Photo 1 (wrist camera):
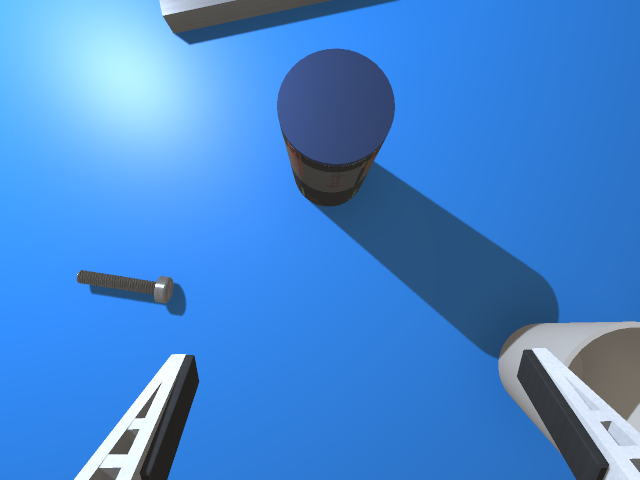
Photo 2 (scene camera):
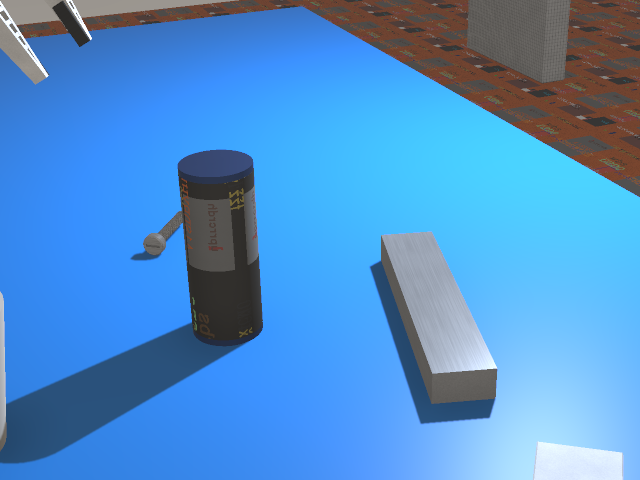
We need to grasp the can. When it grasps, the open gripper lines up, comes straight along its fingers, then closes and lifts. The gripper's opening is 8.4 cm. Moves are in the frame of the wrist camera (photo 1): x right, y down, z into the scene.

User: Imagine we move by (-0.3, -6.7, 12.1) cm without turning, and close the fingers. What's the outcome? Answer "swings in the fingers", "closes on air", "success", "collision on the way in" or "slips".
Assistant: slips
